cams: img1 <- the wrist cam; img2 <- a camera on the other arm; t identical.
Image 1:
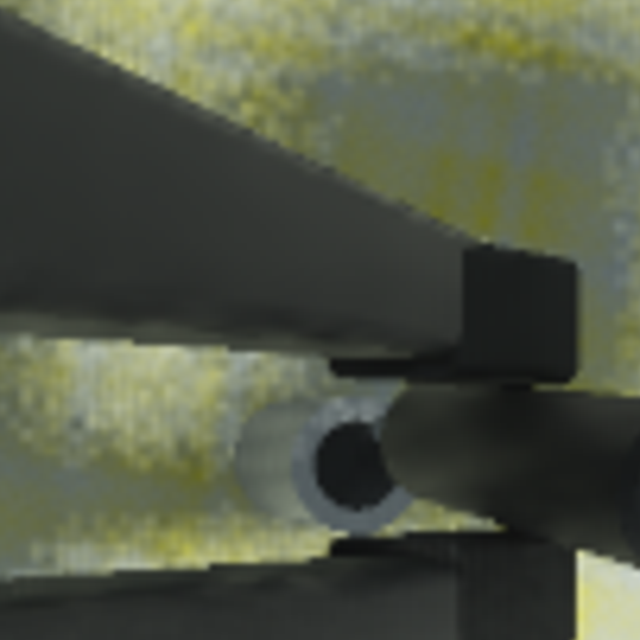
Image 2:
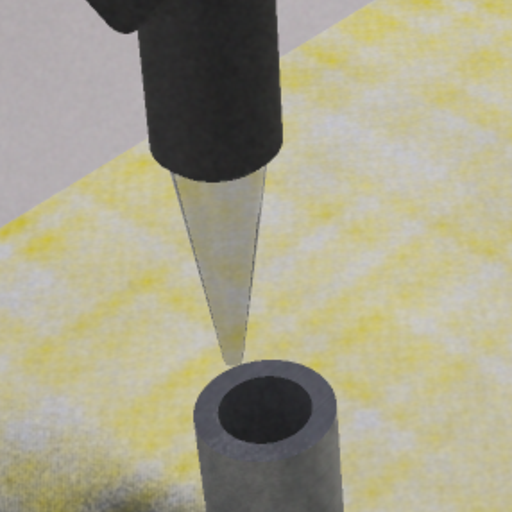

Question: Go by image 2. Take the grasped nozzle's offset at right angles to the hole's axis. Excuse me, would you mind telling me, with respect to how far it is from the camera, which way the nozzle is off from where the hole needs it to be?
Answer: Too near the camera

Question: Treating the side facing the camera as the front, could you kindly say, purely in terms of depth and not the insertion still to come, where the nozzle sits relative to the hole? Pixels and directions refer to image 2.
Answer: In front of it

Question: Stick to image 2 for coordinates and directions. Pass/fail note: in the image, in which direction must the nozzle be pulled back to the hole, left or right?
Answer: Right

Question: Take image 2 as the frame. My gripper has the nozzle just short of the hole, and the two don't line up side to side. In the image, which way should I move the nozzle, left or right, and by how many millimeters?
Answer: Right, 2.4 mm

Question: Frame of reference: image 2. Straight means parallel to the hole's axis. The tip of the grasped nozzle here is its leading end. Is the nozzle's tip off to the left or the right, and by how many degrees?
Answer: The left, 2°

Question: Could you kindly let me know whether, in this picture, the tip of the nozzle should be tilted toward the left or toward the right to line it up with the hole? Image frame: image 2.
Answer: The tip should be tilted toward the right.

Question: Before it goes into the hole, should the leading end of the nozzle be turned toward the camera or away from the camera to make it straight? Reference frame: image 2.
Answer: away
